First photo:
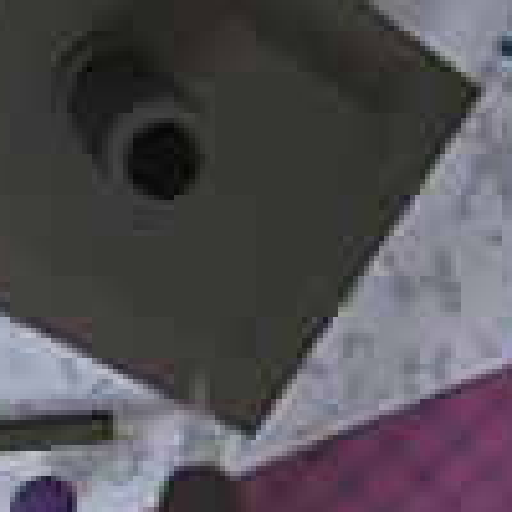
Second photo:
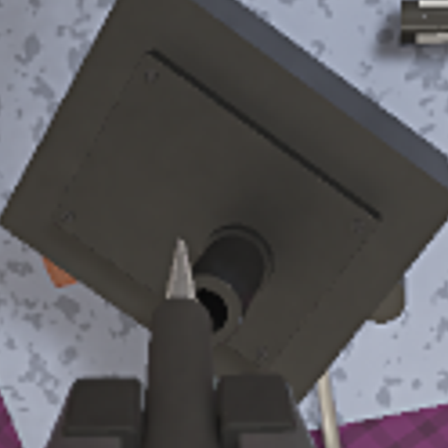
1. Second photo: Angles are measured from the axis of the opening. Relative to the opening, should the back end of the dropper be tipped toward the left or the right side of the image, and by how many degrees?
Toward the left side, 12.9 degrees
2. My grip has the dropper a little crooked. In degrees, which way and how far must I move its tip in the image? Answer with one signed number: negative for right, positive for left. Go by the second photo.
-12.9°
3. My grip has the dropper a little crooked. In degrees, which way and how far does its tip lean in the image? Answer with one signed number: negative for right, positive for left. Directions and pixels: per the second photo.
12.9°
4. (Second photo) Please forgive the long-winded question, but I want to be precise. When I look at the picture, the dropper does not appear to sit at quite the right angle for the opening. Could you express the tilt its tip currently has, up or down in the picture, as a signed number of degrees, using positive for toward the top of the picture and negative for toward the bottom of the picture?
+4.9°
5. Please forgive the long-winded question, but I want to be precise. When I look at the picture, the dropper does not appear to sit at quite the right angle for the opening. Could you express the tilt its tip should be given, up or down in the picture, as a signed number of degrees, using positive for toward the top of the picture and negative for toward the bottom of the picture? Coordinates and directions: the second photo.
-4.9°
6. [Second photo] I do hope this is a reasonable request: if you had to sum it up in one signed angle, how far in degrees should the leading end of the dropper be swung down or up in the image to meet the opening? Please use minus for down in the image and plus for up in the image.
-4.9°
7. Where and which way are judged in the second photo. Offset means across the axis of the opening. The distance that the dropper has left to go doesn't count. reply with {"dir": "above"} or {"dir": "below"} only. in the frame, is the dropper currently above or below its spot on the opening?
{"dir": "above"}
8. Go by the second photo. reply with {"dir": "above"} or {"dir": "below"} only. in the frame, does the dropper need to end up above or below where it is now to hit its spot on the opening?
{"dir": "below"}
